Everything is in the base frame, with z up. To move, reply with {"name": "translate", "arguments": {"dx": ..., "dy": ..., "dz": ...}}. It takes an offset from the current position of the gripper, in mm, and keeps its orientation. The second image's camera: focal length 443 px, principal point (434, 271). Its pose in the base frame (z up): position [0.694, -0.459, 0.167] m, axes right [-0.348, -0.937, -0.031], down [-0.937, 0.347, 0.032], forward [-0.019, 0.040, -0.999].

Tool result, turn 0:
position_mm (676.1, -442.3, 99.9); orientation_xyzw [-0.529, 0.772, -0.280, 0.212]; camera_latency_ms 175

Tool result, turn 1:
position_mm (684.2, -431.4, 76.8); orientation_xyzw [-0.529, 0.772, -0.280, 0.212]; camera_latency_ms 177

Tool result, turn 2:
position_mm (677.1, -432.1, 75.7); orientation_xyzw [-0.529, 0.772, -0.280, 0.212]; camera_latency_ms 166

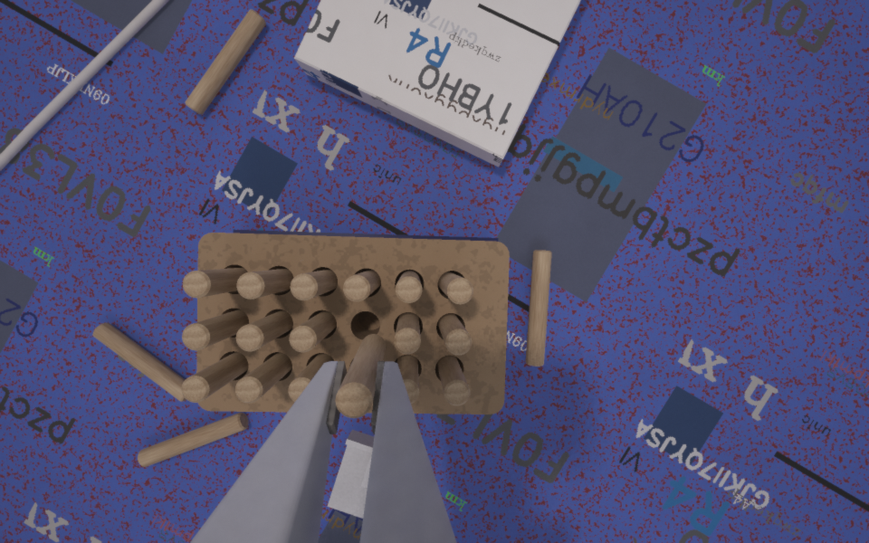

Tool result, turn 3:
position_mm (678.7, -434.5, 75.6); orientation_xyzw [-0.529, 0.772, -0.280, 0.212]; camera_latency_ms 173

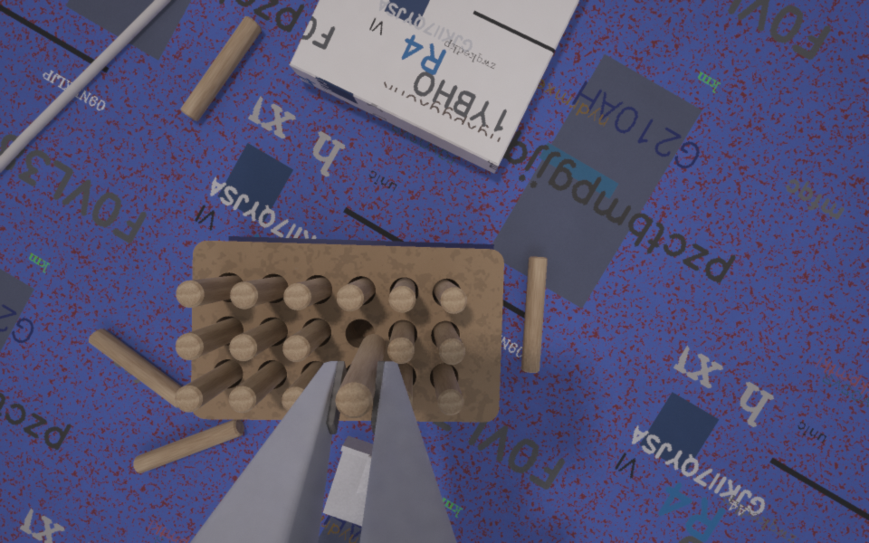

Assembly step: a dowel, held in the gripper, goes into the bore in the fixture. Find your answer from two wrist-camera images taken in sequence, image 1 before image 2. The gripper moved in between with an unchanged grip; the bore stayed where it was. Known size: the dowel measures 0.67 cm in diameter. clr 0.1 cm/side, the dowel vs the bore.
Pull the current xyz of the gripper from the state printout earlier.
(678.7, -434.5, 75.6)
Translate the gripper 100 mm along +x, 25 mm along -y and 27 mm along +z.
{"name": "translate", "arguments": {"dx": 100.0, "dy": -25.0, "dz": 27.0}}
